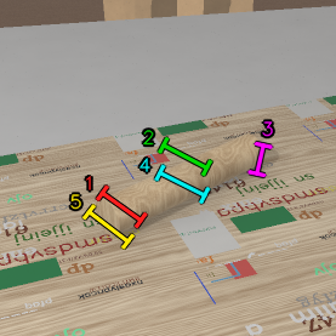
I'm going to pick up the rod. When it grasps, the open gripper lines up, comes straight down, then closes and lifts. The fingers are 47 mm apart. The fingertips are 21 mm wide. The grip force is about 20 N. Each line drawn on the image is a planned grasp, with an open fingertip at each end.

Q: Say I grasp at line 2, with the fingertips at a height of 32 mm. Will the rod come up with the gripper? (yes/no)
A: no
